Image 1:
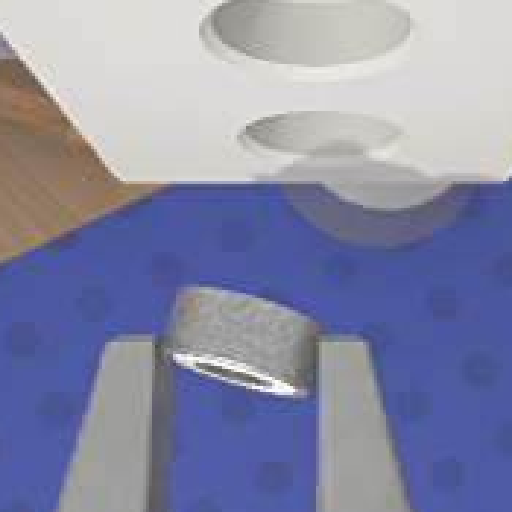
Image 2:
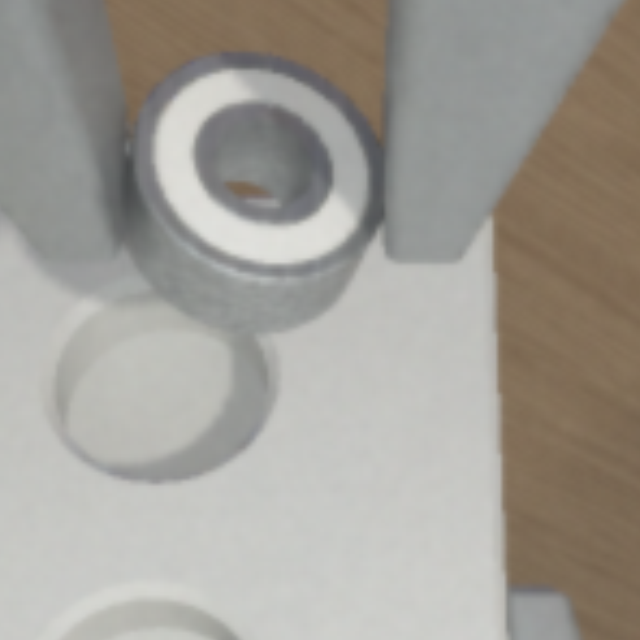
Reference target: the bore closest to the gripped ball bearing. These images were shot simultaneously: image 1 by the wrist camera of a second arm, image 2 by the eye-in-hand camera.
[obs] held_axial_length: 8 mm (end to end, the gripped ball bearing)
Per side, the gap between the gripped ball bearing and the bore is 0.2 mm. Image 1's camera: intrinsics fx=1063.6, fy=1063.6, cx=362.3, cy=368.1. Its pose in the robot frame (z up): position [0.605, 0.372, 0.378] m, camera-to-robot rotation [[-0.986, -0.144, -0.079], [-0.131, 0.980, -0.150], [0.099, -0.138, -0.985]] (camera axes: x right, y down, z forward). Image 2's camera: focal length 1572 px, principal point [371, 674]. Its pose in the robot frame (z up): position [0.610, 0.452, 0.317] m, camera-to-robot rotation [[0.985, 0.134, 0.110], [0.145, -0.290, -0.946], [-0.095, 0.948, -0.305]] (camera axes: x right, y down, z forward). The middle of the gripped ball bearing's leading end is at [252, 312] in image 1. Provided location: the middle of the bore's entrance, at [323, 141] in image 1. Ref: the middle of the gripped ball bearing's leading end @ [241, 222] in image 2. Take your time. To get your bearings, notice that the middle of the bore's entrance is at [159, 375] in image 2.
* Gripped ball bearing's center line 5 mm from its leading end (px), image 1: [241, 351]
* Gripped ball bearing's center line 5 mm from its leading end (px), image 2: [255, 186]
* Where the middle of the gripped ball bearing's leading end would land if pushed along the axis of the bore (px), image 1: [254, 143]
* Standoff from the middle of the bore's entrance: 22 mm
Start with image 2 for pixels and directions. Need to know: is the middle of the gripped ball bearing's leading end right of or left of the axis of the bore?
Right
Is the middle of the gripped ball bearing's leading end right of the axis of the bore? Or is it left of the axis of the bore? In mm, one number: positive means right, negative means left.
+9
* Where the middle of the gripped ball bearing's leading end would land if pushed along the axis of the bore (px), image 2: [257, 368]
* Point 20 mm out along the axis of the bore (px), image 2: [130, 242]
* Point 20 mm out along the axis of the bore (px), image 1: [322, 299]
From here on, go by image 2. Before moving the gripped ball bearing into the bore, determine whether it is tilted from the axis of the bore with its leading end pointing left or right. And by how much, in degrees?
14° left
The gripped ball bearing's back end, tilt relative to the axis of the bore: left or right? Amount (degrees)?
14° right
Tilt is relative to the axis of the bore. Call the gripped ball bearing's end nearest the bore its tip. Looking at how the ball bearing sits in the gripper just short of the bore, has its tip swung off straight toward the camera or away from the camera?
Its tip has swung 6° away from the camera.
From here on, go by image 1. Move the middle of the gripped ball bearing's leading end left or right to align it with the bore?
Right
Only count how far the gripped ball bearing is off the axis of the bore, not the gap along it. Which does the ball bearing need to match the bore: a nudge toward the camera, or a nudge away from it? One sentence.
It needs a nudge toward the camera.
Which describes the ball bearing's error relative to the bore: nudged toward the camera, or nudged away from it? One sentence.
It's nudged away from the camera.
